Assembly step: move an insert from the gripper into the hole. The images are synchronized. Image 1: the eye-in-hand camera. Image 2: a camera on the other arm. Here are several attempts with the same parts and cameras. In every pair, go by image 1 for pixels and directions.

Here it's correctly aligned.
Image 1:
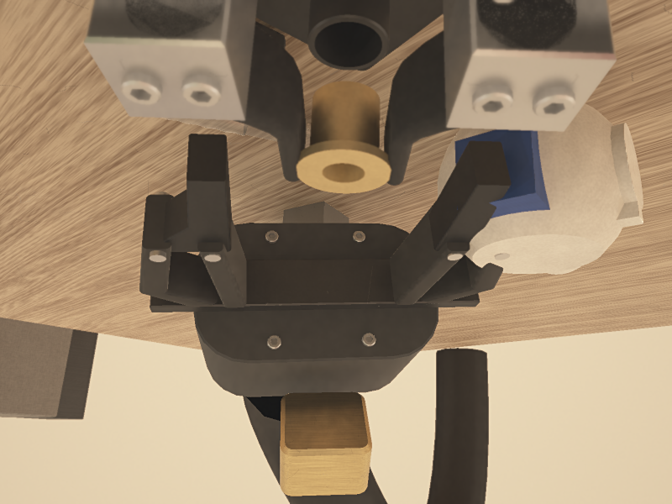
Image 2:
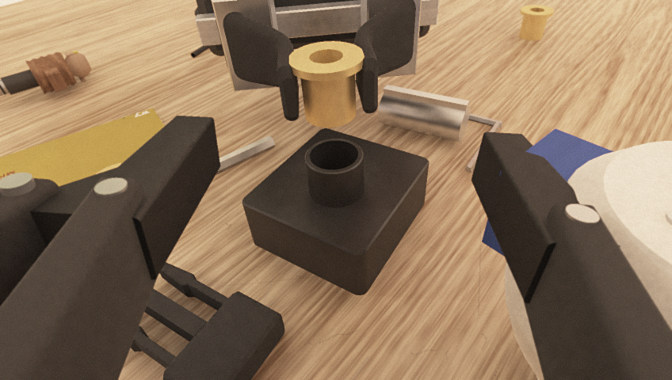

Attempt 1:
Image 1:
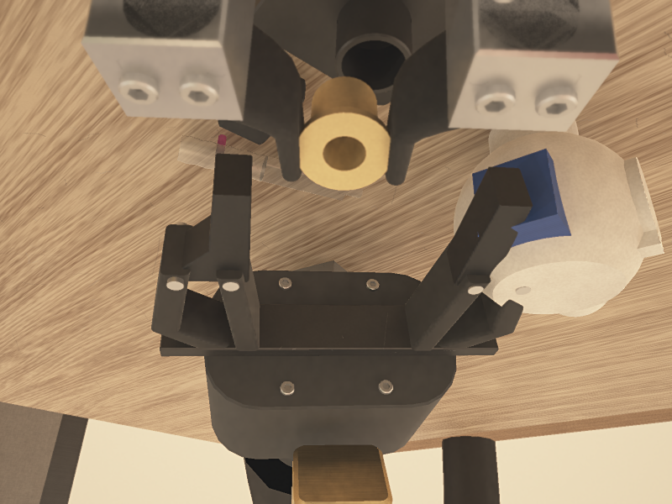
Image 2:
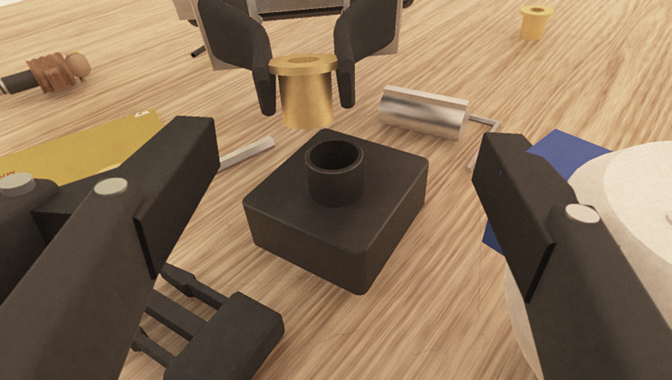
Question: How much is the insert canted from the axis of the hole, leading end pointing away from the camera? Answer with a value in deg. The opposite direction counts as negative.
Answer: +13
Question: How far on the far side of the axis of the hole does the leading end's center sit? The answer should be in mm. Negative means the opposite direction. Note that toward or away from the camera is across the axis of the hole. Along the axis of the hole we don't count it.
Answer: -0.4
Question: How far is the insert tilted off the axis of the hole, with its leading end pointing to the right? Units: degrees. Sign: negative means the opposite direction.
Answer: -2
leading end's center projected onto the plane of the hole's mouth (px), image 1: [345, 64]
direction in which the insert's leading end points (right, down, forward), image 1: [0.01, -0.75, 0.66]

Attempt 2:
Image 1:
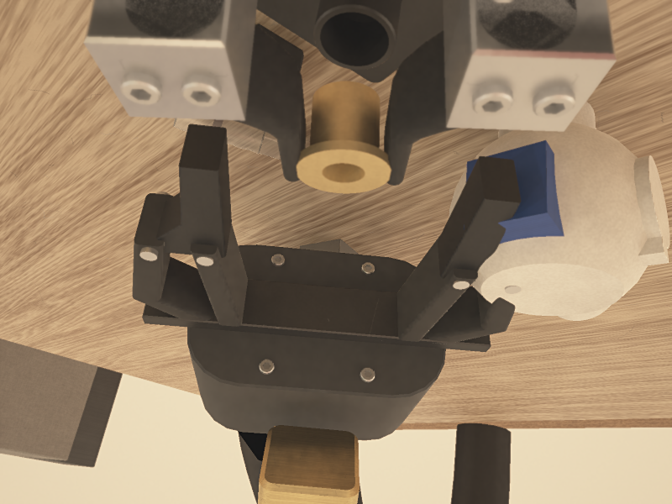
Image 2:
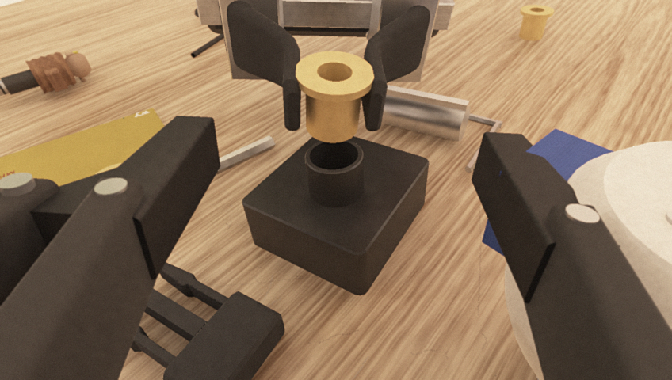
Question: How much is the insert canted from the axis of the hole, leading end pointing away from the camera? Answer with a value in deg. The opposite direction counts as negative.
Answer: -6
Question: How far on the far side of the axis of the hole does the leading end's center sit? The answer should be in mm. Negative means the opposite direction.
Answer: +4.2
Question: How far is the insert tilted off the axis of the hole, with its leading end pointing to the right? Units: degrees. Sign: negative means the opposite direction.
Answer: -6
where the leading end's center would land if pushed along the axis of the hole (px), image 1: [353, 55]
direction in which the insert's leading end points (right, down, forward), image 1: [0.04, -0.95, 0.32]

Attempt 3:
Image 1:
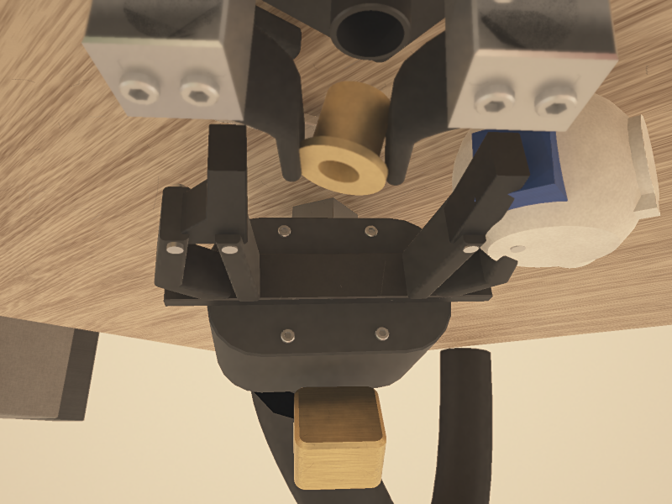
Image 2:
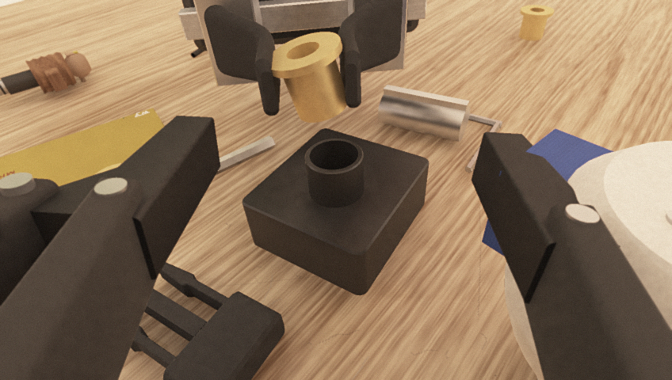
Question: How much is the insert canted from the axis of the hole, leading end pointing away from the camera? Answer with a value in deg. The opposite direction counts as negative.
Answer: +1
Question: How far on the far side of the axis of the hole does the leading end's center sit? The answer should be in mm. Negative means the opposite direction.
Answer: +0.6
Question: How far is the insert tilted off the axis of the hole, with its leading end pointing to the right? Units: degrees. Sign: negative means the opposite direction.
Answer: +13
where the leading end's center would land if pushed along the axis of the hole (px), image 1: [361, 36]
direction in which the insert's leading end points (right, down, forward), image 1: [0.26, -0.91, 0.31]
